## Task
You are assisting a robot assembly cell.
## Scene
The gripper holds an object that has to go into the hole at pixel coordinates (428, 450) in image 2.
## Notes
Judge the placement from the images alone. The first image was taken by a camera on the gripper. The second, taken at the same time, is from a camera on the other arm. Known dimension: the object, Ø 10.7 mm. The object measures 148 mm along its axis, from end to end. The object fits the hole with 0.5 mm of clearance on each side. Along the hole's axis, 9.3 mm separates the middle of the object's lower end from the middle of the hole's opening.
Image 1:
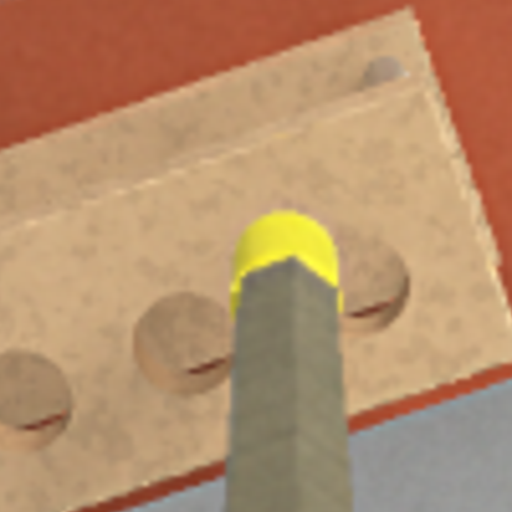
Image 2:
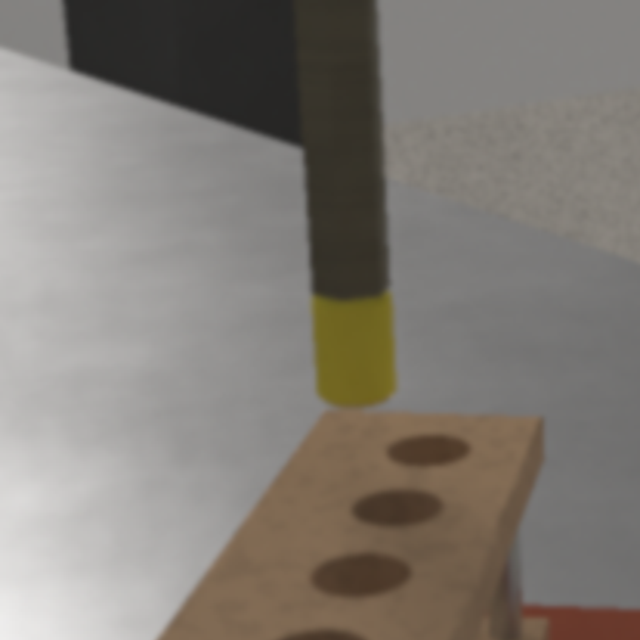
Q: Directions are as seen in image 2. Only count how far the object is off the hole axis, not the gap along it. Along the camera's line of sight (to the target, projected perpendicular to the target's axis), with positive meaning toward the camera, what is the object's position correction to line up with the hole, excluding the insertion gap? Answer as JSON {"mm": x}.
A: {"mm": -2.9}
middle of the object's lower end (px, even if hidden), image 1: (284, 259)
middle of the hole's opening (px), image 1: (355, 286)
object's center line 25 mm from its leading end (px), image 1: (285, 343)
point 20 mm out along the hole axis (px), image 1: (359, 352)
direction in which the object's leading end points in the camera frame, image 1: [-0.02, -0.16, 0.99]
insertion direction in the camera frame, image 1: [-0.01, -0.17, 0.99]
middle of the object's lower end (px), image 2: (357, 397)
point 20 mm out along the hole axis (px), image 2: (422, 310)
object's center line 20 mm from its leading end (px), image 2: (349, 251)
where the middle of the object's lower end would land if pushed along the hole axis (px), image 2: (360, 462)
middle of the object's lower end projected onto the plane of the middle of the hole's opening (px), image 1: (285, 231)
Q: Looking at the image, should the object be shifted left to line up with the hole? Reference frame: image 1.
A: No
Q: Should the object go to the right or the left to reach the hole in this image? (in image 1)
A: The right
